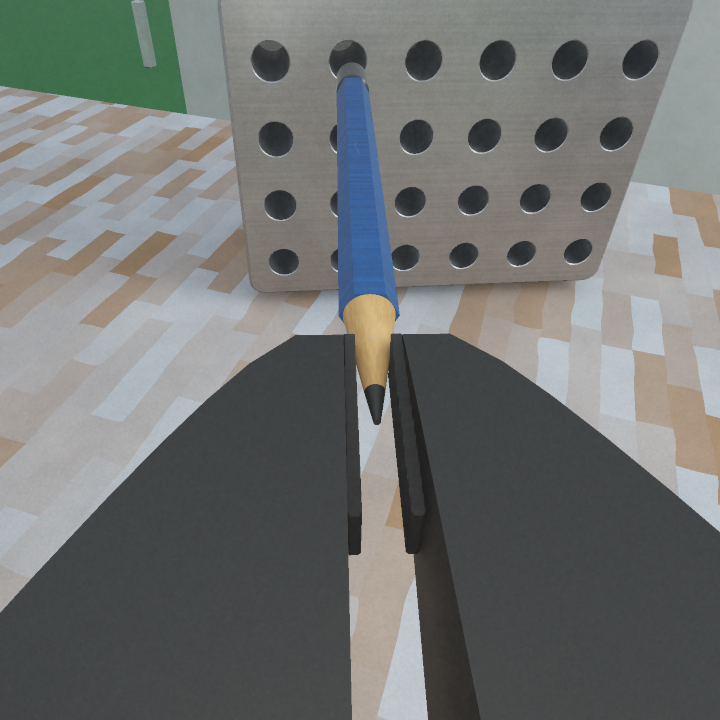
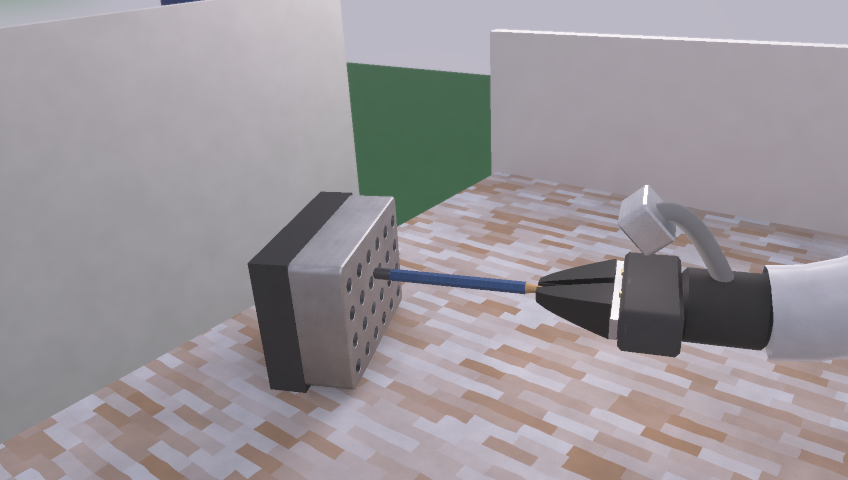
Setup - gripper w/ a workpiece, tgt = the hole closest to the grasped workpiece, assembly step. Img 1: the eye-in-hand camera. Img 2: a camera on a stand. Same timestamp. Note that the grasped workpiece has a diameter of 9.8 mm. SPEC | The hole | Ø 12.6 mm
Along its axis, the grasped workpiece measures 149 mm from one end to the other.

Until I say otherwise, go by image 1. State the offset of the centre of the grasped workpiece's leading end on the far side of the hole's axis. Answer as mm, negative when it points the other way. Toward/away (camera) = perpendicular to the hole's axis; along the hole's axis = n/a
1.3
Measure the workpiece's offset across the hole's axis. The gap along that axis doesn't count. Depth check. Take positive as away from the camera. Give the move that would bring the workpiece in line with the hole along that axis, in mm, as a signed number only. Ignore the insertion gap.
-1.3
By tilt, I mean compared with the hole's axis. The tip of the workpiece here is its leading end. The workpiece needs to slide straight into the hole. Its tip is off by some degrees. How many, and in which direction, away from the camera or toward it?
2 degrees, away from the camera.
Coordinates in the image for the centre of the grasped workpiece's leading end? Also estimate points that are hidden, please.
[351, 78]
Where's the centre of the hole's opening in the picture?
[348, 61]
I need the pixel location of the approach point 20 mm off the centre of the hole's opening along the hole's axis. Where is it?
[354, 79]
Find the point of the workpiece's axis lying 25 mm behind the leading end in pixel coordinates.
[353, 104]
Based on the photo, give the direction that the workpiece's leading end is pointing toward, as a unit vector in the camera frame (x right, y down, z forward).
[-0.02, -0.67, 0.74]
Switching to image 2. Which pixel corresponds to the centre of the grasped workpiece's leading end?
[374, 272]
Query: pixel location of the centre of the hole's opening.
[359, 270]
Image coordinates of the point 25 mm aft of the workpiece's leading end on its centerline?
[403, 275]
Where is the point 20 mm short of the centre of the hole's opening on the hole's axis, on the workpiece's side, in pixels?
[382, 271]
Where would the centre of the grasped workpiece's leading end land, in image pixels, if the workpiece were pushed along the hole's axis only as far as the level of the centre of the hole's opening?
[359, 272]
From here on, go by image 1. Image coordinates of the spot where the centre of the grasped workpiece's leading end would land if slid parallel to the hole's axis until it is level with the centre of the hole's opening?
[347, 66]
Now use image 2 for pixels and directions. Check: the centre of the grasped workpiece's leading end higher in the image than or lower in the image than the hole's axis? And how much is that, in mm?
1.3 mm lower
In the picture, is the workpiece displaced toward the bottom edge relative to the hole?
Yes
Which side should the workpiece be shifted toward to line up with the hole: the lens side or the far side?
the lens side
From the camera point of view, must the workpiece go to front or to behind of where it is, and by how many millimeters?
To front, 0.6 mm
